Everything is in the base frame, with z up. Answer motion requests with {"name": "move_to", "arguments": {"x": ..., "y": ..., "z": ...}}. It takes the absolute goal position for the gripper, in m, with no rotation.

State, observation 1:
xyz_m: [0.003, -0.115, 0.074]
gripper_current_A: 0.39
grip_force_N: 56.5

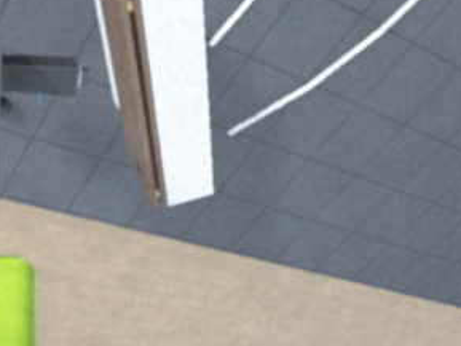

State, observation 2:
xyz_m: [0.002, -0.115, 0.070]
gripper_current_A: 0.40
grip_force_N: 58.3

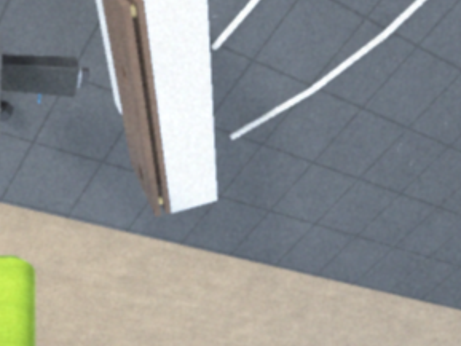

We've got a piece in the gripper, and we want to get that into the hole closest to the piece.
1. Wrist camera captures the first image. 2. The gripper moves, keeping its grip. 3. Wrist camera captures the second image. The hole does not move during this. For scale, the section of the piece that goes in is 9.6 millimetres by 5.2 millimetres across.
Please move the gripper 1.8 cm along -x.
{"name": "move_to", "arguments": {"x": -0.016, "y": -0.115, "z": 0.070}}
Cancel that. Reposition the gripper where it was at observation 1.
{"name": "move_to", "arguments": {"x": 0.003, "y": -0.115, "z": 0.074}}
